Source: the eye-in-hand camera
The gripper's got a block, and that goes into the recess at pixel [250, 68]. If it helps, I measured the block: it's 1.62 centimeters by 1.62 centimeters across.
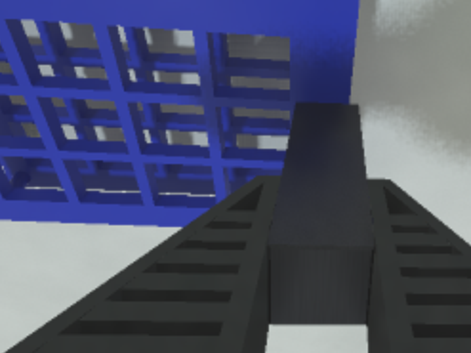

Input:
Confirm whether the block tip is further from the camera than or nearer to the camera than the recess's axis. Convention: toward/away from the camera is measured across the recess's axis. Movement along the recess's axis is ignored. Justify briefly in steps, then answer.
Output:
Tip at (326, 130), recess at (250, 68)
Gap along the axis ≈ 5.0 mm
Pushed straight in, it lands at (326, 117)
Its miss has a component of 37.1 px further from the camera
Scale that way ≈ 2.99 px/mm
Offset = 37.1 / 2.99 = 12.4 mm
=> further

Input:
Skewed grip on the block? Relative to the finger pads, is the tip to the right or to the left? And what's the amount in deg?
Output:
0 degrees

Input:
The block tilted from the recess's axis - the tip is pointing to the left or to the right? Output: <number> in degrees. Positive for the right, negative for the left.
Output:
2

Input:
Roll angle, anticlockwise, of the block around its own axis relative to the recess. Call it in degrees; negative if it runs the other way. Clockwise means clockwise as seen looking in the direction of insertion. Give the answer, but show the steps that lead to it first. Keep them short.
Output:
Across its tip, its midline runs from (297, 129) to (355, 131)
Matched to the recess, that would run from (297, 128) to (355, 131)
So it's rolled about 1° anticlockwise
=> 1

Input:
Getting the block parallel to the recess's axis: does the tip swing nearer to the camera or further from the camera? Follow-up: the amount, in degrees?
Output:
nearer, 15 degrees
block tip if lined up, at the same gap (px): (246, 80)
